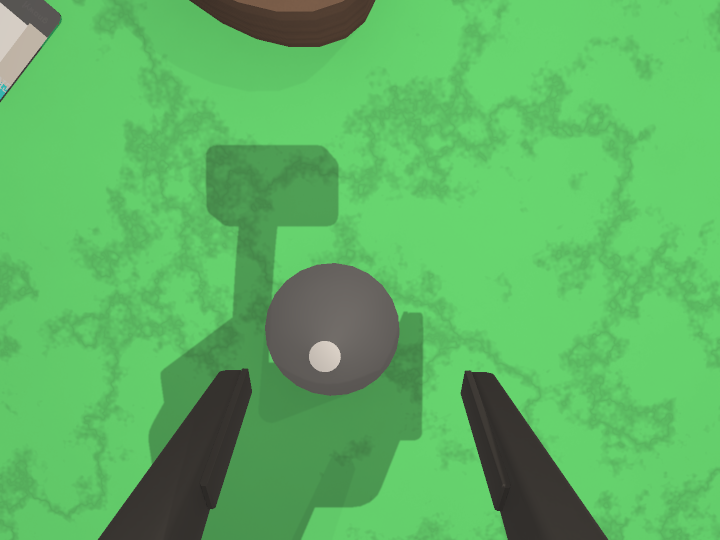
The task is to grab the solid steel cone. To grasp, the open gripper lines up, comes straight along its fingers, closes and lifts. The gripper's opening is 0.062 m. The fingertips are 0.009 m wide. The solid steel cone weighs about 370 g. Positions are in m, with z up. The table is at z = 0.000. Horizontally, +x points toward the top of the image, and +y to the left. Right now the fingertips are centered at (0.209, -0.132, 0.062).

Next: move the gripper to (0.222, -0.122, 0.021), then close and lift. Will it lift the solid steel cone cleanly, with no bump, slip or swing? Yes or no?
No

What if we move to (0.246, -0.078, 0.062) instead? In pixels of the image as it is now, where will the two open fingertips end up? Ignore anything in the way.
(55, 253) and (273, 256)
